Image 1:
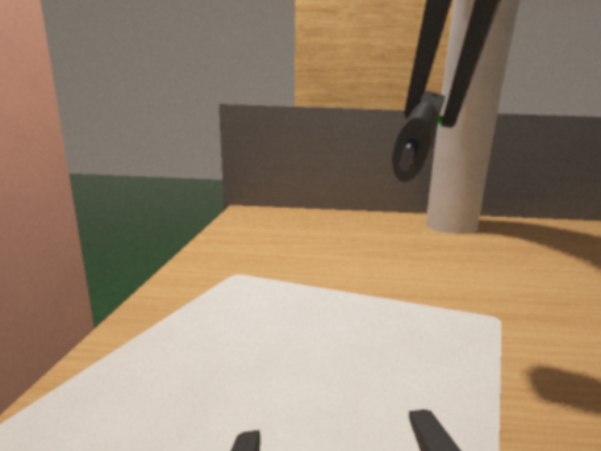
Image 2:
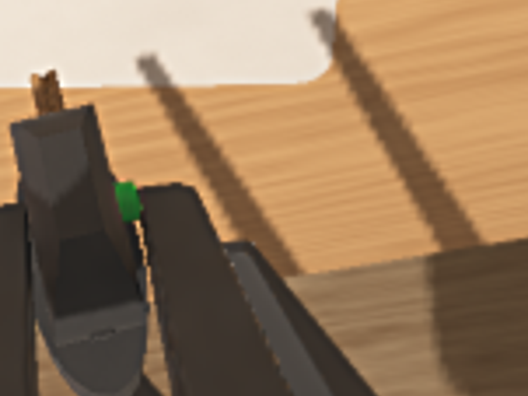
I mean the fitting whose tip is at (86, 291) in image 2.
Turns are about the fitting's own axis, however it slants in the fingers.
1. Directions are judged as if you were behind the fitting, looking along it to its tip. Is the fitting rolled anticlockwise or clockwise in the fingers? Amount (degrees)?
Anticlockwise, 6°
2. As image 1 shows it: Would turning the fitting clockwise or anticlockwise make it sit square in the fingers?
Anticlockwise
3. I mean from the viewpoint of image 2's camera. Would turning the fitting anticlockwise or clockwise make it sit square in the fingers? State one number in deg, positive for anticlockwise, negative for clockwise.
-6
